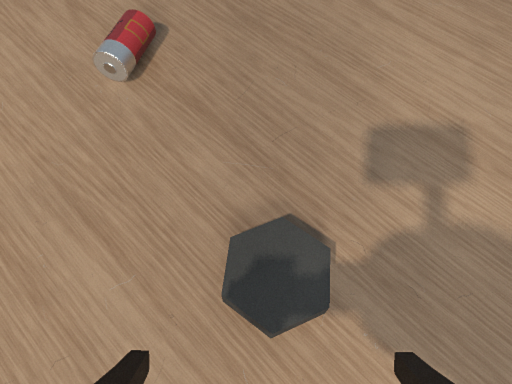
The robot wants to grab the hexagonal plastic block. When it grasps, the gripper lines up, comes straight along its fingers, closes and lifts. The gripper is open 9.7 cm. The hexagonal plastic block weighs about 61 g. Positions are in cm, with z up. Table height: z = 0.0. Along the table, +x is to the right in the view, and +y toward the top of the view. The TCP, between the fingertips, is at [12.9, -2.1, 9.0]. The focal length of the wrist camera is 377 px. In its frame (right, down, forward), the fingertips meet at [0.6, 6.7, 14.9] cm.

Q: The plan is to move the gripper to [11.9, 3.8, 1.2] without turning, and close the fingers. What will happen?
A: A finger hits the hexagonal plastic block on the way in.

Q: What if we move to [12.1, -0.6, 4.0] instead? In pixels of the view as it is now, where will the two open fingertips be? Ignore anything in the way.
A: [158, 340] and [342, 342]

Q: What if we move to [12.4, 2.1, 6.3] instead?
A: [162, 276] and [351, 278]
